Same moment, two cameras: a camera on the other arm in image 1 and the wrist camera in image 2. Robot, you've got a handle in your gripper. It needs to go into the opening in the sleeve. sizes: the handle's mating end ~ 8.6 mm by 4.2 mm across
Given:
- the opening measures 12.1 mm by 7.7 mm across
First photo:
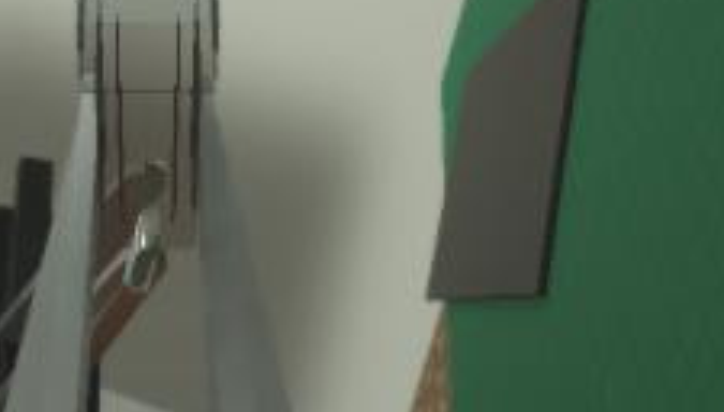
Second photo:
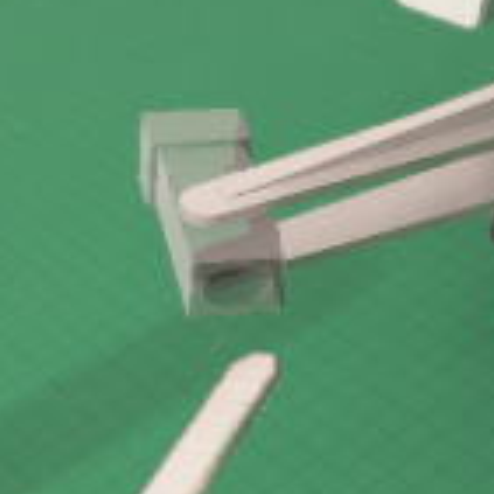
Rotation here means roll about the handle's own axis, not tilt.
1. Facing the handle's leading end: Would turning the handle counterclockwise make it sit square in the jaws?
yes
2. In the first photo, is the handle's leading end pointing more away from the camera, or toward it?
toward
